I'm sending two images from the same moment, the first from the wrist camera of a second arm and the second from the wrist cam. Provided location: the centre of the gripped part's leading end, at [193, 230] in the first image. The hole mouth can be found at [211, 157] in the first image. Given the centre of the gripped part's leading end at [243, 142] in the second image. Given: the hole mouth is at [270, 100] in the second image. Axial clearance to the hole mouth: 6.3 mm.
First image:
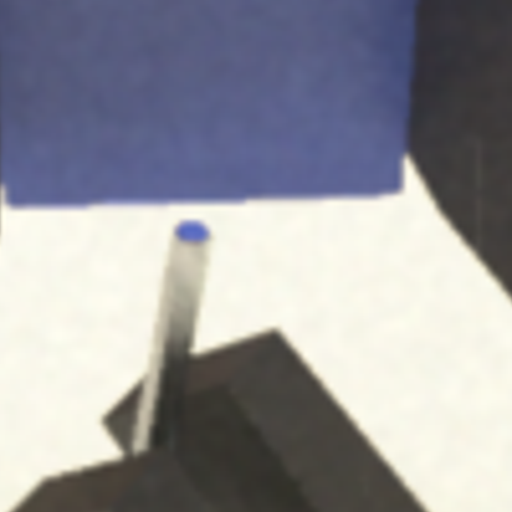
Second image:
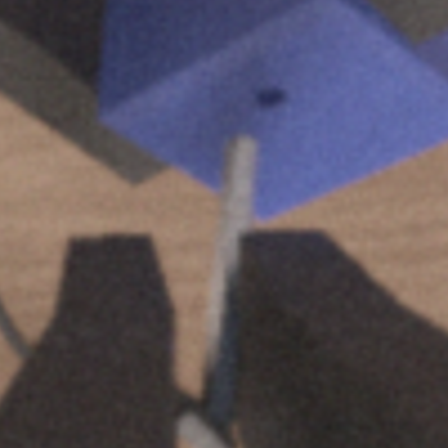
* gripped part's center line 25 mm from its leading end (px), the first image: [156, 433]
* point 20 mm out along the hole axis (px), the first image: [208, 332]
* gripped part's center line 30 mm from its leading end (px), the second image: [219, 396]
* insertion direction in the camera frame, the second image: [0.11, -0.83, 0.55]
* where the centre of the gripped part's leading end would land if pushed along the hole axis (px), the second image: [244, 97]
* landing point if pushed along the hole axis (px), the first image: [194, 172]
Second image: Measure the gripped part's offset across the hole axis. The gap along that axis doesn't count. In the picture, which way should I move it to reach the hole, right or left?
right
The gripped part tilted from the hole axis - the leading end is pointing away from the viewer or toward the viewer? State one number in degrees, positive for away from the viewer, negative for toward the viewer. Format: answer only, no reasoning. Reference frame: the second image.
-6.9
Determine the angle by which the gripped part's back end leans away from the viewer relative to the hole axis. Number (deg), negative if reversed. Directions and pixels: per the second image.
+6.9
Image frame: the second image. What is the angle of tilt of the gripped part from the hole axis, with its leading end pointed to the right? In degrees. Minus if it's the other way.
+3.9
